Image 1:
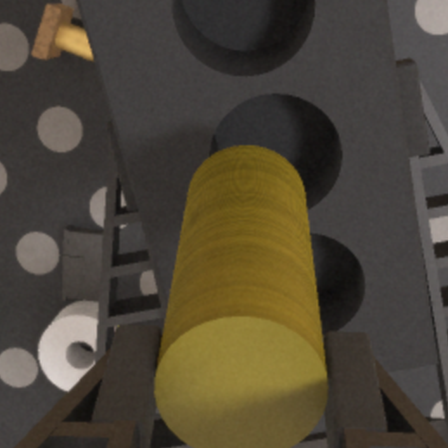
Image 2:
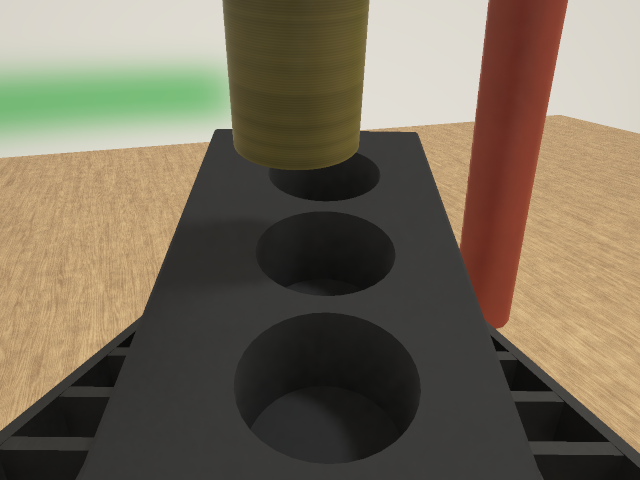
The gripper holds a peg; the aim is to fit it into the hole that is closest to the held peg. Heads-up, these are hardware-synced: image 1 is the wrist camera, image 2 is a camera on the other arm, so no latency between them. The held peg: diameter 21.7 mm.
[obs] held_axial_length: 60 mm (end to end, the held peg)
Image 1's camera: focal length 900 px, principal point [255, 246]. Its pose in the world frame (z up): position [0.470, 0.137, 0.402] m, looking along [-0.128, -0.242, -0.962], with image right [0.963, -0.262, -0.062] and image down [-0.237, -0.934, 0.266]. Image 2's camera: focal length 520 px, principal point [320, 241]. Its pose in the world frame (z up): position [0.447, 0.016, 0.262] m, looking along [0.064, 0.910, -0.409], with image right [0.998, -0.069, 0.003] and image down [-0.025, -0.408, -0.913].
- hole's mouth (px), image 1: [275, 157]
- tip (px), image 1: [246, 200]
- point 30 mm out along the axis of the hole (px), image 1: [278, 220]
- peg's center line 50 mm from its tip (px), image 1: [242, 349]
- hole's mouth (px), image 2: [325, 249]
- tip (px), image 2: [296, 140]
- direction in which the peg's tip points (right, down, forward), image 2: [-0.02, 0.81, 0.58]
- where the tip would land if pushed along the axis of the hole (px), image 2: [297, 244]
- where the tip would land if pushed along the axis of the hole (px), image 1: [248, 156]
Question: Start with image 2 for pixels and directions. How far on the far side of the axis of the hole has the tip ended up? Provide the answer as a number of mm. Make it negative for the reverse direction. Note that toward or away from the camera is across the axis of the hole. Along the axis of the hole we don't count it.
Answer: 1.5
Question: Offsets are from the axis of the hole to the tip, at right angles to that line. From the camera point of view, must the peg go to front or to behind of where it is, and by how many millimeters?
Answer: To front, 1.5 mm
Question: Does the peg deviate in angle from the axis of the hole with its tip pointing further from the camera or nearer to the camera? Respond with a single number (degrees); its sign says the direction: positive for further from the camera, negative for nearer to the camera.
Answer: -1
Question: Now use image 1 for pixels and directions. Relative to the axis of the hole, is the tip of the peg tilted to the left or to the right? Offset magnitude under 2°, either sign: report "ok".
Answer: ok
